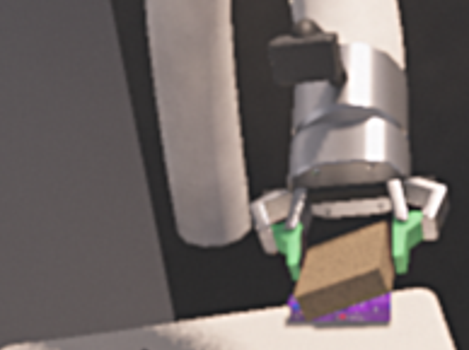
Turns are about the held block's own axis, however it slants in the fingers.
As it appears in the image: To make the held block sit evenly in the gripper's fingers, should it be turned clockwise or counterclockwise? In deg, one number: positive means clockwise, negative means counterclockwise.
15
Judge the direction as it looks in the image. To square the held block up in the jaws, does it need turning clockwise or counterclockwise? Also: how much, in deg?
clockwise, 15°
